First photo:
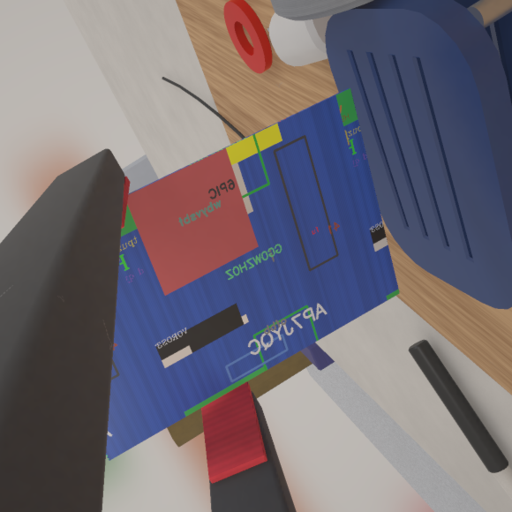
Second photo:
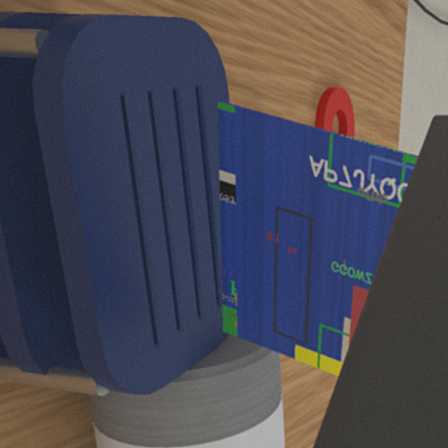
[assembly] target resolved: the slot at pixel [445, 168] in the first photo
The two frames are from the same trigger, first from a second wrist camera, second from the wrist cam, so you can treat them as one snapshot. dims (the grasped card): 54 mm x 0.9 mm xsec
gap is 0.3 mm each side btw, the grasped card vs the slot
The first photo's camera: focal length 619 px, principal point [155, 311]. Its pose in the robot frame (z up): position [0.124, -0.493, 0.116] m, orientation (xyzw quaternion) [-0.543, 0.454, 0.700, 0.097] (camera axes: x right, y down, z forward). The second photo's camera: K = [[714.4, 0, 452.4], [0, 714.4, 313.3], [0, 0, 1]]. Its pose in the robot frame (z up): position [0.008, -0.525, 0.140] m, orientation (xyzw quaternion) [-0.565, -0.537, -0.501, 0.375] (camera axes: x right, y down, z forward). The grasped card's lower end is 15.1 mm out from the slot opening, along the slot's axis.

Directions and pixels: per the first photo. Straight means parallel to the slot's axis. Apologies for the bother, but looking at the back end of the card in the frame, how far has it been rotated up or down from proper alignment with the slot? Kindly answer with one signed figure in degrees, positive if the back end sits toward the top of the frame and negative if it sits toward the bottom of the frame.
+3.5°
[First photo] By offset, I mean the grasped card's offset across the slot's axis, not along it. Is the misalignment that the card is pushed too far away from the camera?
Yes
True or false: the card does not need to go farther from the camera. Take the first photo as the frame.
True
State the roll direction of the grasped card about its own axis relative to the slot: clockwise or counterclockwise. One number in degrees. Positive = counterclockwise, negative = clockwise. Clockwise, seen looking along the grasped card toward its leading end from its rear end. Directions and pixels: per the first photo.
6.0
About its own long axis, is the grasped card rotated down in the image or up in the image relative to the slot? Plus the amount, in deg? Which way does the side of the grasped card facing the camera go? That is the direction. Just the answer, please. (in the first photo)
Up, 6.0 degrees
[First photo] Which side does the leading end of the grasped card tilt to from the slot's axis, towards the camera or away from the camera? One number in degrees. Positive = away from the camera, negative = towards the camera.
11.9
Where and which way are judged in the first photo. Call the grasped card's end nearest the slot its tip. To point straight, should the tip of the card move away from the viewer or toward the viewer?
toward
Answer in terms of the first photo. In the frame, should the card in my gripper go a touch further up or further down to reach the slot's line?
down
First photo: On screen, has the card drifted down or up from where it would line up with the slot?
Up
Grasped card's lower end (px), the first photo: [376, 197]
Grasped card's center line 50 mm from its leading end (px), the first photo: [201, 290]
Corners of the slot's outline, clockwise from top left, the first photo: [414, 62], [419, 63], [471, 258], [467, 255]
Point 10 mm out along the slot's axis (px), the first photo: [409, 191]
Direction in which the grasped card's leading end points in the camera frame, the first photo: [0.87, -0.46, 0.20]
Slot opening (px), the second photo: [142, 228]
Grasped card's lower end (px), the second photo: [221, 225]
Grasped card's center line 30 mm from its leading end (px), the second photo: [340, 265]
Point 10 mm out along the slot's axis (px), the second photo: [183, 232]
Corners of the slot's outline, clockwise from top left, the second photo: [122, 99], [127, 98], [159, 340], [155, 342]
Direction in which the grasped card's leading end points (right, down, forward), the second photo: [-0.91, -0.31, 0.28]
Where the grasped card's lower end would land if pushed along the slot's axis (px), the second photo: [159, 219]
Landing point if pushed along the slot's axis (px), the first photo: [428, 164]
